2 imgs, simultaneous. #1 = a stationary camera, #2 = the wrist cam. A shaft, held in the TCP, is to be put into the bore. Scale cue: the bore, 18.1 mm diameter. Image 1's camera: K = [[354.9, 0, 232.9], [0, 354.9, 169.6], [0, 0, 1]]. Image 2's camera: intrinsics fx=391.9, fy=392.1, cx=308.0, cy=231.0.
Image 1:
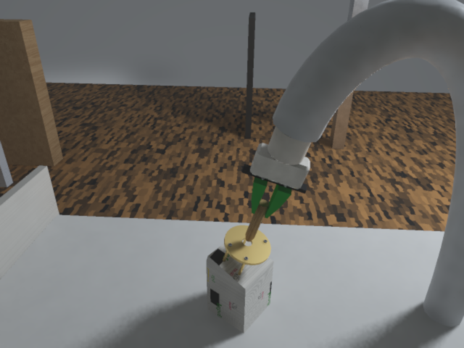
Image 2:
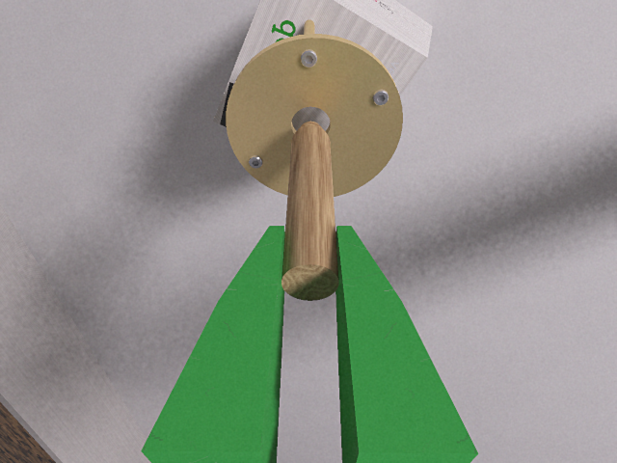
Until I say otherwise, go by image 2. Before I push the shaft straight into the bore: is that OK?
Yes. It's lined up and straight, so push it straight in.

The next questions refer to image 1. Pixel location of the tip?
(248, 239)

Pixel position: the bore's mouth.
(247, 241)

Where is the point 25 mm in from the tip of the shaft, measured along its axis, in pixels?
(252, 229)

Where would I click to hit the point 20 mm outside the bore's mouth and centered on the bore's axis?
(250, 234)

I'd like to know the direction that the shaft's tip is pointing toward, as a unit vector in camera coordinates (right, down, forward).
[-0.25, 0.76, 0.60]

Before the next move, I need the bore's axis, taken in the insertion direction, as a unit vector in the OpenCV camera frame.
[-0.25, 0.76, 0.60]

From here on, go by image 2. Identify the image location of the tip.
(310, 131)

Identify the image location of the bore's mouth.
(310, 125)

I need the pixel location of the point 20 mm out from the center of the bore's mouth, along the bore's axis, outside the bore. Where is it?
(310, 148)

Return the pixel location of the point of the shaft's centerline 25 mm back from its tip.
(310, 163)

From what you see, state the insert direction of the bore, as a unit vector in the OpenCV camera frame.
[0.01, -0.69, 0.72]

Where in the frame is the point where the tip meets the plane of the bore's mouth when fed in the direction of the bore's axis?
(310, 125)

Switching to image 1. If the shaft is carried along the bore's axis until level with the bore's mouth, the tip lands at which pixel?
(247, 241)

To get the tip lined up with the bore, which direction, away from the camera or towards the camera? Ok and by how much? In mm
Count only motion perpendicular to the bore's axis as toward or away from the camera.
0.1 mm towards
